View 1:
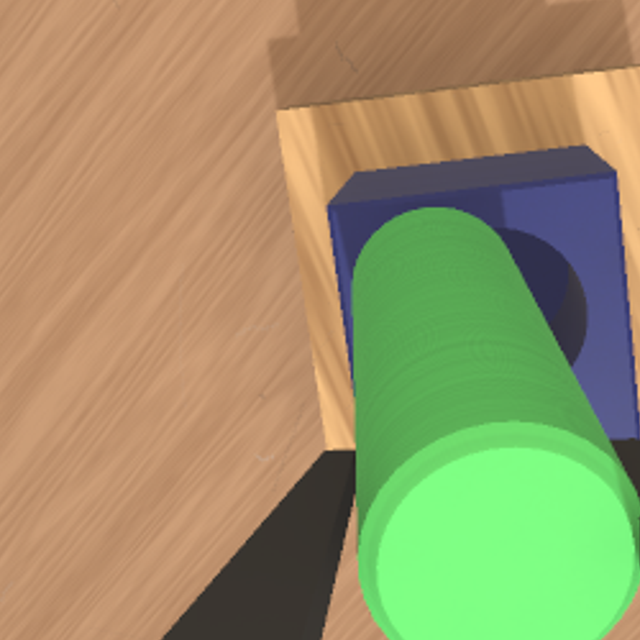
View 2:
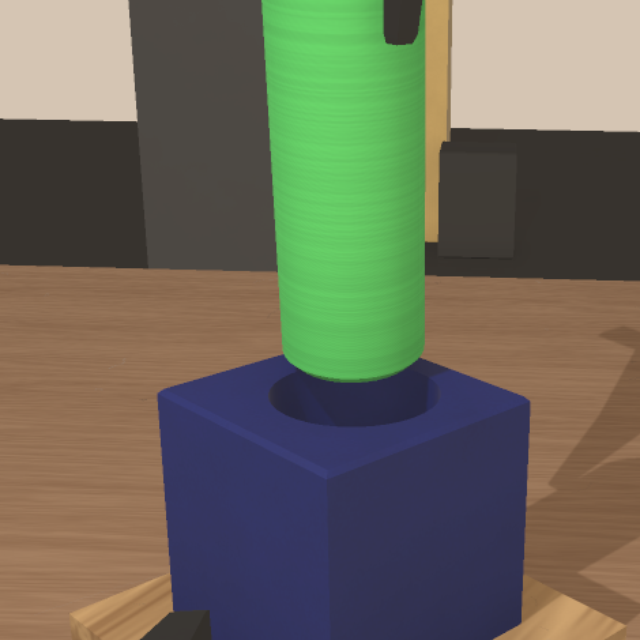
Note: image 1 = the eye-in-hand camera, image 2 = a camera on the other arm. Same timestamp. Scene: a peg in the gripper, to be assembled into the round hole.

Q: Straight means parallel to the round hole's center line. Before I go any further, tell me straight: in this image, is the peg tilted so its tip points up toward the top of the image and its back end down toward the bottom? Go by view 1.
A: Yes

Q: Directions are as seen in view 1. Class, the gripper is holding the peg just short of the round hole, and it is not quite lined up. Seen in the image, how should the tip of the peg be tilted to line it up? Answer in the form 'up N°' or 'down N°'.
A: down 5°

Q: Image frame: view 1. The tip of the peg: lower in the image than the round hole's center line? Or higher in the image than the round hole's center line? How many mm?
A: 8.0 mm higher

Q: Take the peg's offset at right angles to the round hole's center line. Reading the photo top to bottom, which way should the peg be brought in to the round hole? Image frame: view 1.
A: Toward the bottom

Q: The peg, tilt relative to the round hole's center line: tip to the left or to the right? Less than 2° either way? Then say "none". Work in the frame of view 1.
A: Left

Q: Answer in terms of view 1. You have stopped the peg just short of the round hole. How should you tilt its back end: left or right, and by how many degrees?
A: Left, 6°
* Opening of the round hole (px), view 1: [495, 318]
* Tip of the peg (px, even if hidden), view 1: [433, 283]
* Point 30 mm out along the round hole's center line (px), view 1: [500, 362]
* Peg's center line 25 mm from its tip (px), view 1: [445, 327]
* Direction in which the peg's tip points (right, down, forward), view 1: [-0.10, -0.27, 0.96]
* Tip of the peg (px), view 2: [353, 352]
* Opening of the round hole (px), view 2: [354, 392]
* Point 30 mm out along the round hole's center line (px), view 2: [353, 258]
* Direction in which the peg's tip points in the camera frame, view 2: [-0.01, 0.87, 0.49]
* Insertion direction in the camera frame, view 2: [-0.01, 0.93, 0.36]
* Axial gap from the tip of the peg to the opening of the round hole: 3.9 mm
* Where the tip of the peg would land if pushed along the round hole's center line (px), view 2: [354, 368]
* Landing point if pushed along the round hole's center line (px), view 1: [434, 279]

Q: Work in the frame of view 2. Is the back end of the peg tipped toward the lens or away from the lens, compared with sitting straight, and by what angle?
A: Toward the lens, 8°

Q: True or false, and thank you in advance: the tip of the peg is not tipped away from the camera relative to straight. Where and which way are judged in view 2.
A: False
